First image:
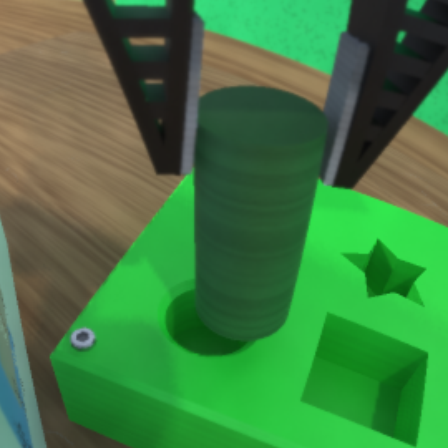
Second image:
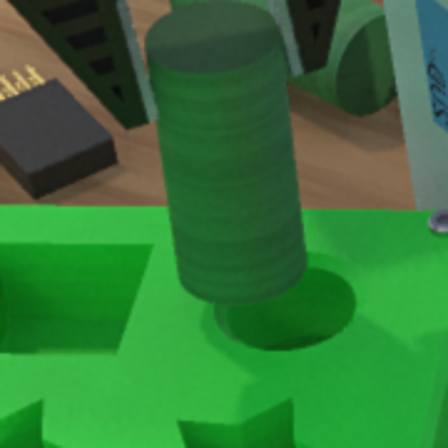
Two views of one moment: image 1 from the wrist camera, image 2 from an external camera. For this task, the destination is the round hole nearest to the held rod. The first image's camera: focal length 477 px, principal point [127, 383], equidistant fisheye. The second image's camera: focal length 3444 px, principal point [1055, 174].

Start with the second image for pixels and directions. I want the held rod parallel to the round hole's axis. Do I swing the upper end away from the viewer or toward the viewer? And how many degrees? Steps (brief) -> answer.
Lower end at [242, 266]
30 mm back along its center line: [221, 106]
If it were straight, that would be at [211, 114]
The difference has a component of 5.8 px away from the viewer
At about 4.06 px/mm, that's 5.8 / 4.06 = 1.4 mm
Its upper end leans asin(1.4 / 30) = 3° that way, so its lower end points toward the viewer
So: toward, 3°

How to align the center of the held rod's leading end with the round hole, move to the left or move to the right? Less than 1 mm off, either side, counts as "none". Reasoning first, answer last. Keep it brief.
Lower end at [242, 266], round hole at [290, 300]
Gap along the axis ≈ 6.9 mm
Pushed straight in, it lands at [249, 300]
Its miss has a component of 39.9 px to the left
Scale that way ≈ 6.62 px/mm
Offset = 39.9 / 6.62 = 6.0 mm
So: right

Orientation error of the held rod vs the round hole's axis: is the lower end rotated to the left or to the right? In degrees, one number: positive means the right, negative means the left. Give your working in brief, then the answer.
Lower end at [242, 266]
30 mm back along its center line: [221, 106]
If it were straight, that would be at [211, 114]
The difference has a component of 11.1 px to the right
At about 6.92 px/mm, that's 11.1 / 6.92 = 1.6 mm
Its upper end leans asin(1.6 / 30) = 3° that way, so its lower end points to the left
So: -3

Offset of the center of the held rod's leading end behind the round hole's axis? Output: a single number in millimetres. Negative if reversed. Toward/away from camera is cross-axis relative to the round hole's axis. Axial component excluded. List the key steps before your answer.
The second image: lower end at [242, 266], round hole at [290, 300]
The first image: lower end at [242, 302], round hole at [210, 314]
Let g be the gap along the axis, d the offset away from the second image's camera, and s the offset to the right in the second image
s ≈ -6.0 mm
In the second image it looks 6.5 mm out along the axis: 0.76 g + 0.65 d = 6.5
In the first image it looks 3.5 mm out along the axis: 0.67 g - 0.74 d - 0.04 s = 3.5
Solving: g = 6.9 mm, d = 1.9 mm
So: +1.9
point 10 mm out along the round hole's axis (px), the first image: [214, 282]
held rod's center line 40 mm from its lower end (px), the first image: [259, 126]
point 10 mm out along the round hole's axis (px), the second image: [281, 251]
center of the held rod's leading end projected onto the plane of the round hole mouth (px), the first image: [238, 324]

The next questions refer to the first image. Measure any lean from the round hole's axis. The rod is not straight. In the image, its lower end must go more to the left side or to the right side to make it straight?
left
